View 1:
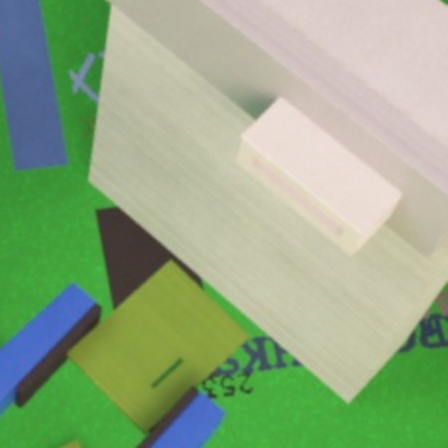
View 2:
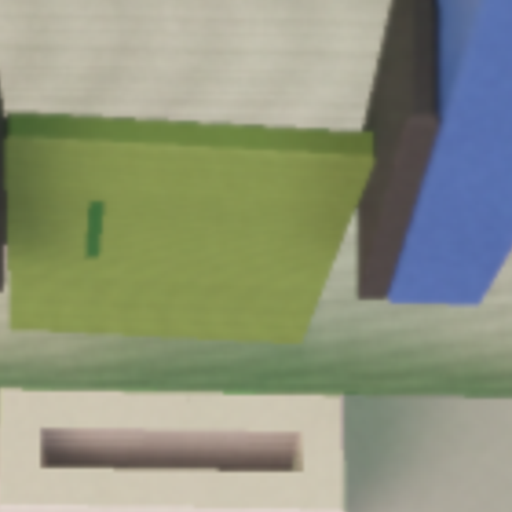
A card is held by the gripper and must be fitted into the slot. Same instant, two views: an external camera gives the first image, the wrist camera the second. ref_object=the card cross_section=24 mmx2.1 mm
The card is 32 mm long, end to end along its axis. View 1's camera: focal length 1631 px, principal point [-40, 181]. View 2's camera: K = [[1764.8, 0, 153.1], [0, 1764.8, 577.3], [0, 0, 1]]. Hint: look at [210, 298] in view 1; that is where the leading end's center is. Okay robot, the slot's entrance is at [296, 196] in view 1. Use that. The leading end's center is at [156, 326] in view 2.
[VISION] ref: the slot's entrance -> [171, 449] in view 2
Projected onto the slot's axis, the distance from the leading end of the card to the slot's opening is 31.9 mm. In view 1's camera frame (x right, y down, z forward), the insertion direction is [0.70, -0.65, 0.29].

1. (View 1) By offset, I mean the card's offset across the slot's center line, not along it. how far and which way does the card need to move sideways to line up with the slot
2.1 mm left

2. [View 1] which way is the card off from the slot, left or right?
right

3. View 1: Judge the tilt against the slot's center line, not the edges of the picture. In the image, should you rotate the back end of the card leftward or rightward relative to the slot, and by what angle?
Rightward, 3°

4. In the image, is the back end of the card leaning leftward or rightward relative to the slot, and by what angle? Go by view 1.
Leftward, 3°

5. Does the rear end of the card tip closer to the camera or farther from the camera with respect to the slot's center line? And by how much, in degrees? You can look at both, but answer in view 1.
1 degree farther
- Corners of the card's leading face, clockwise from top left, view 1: [171, 259], [250, 335], [249, 338], [170, 262]
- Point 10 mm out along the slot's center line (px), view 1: [267, 225]
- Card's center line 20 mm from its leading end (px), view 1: [145, 357]
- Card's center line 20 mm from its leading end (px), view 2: [176, 217]
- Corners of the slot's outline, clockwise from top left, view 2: [41, 426], [302, 431], [302, 472], [39, 467]
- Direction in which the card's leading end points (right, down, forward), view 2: [-0.07, 0.25, 0.97]
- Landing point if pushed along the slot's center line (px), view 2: [150, 447]
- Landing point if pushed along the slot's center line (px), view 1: [303, 202]
